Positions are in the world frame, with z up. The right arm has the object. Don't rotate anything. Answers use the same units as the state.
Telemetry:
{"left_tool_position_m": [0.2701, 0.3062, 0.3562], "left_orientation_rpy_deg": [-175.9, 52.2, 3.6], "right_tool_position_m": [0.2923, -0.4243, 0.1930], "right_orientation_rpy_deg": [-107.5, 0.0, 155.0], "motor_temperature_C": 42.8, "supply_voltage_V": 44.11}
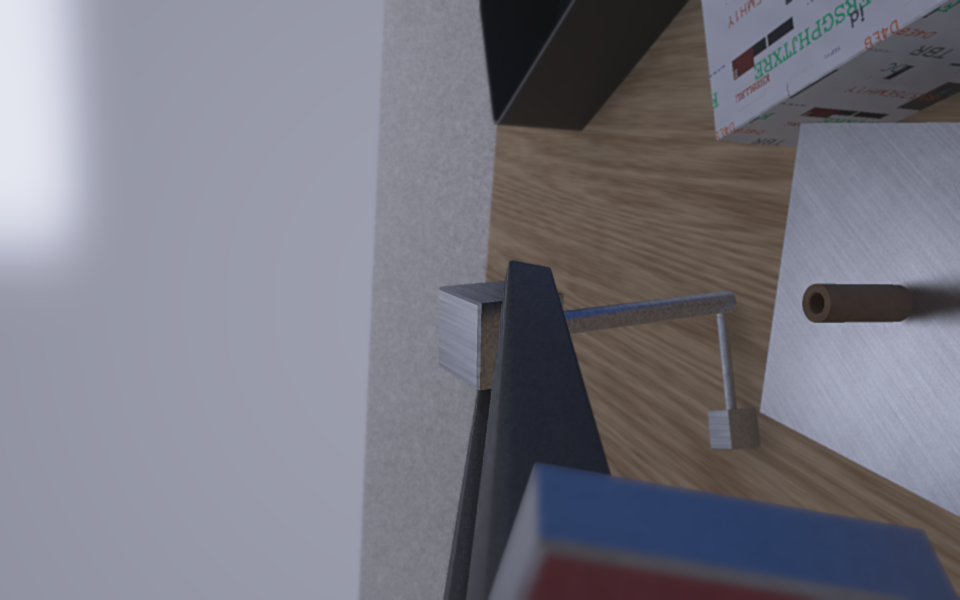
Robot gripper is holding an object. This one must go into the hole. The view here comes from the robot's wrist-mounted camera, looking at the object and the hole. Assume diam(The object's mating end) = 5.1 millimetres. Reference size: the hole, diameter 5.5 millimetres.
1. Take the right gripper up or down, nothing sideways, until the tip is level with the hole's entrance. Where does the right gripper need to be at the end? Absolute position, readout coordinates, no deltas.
[0.2923, -0.4243, 0.1580]

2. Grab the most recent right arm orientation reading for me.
[-107.5, 0.0, 155.0]
